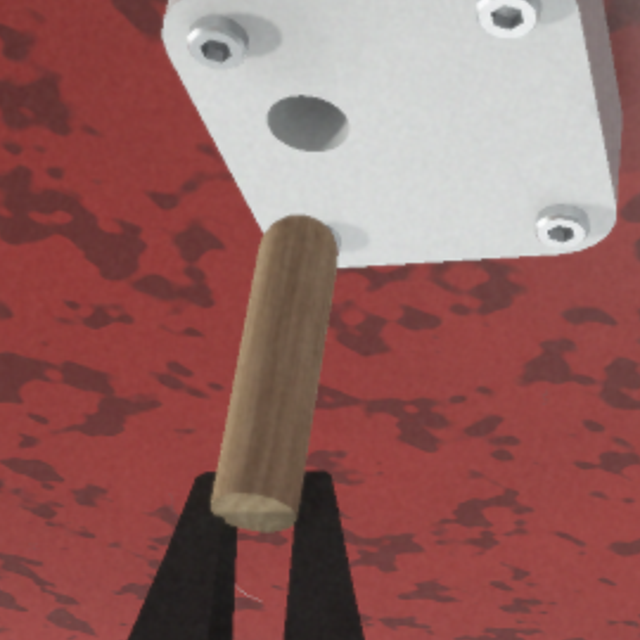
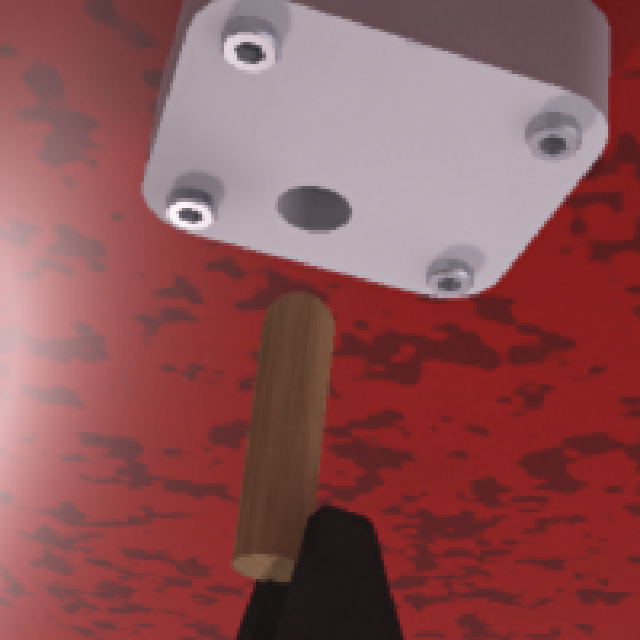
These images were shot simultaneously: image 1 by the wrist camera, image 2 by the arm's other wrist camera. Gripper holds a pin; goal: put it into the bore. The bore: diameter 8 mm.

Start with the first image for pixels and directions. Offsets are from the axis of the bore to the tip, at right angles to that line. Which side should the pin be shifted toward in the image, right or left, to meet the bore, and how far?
Left, 1 mm
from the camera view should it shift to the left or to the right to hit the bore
to the left
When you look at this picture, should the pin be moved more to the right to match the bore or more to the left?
left
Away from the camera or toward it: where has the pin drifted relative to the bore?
Toward it
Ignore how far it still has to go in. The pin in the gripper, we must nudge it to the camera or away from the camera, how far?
Away from the camera, 1 mm.
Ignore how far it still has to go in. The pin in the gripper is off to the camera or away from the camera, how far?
To the camera, 1 mm.
